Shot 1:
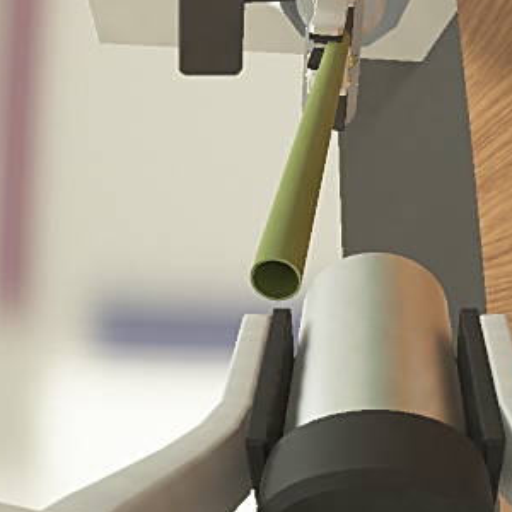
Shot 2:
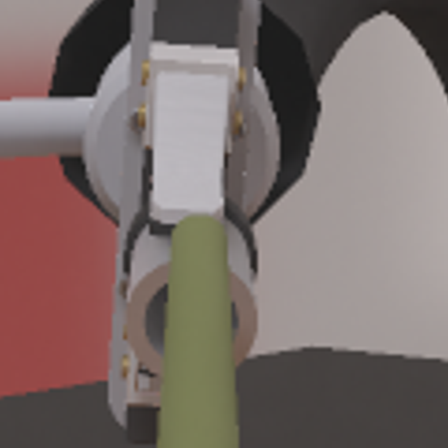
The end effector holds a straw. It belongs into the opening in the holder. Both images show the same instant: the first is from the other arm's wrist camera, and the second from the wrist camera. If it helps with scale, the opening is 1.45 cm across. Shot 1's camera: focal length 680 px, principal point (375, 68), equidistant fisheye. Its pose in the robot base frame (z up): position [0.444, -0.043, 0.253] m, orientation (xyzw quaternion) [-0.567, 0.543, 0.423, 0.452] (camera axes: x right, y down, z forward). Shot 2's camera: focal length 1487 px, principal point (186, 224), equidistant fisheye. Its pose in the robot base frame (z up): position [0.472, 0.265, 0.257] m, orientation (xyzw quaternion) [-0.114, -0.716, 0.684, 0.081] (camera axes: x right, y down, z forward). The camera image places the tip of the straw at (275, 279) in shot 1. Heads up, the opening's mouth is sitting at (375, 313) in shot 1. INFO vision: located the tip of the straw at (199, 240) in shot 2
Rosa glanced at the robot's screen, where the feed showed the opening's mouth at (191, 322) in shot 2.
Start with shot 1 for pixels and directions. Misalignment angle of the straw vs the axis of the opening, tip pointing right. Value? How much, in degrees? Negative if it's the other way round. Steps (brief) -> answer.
Tip at (275, 279)
50 mm back along its center line: (308, 153)
If it were straight, that would be at (305, 155)
The difference has a component of 2.8 px right
At about 4.52 px/mm, that's 2.8 / 4.52 = 0.6 mm
Its rear end leans asin(0.6 / 50) = 1° that way, so its tip points left
So: -1
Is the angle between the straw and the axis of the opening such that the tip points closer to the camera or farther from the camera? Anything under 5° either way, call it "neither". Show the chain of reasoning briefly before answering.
Tip at (275, 279)
50 mm back along its center line: (308, 153)
If it were straight, that would be at (305, 155)
The difference has a component of 2.2 px closer to the camera
At about 4.15 px/mm, that's 2.2 / 4.15 = 0.5 mm
Its rear end leans asin(0.5 / 50) = 1° that way, so its tip points farther from the camera
So: neither
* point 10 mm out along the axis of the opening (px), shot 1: (375, 275)
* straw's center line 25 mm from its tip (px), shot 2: (198, 295)
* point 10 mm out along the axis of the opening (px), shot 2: (191, 344)
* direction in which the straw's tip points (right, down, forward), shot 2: [0.01, -0.27, 0.96]
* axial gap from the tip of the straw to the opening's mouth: 8.4 mm
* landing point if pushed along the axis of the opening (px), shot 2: (198, 225)
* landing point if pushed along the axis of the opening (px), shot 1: (268, 310)
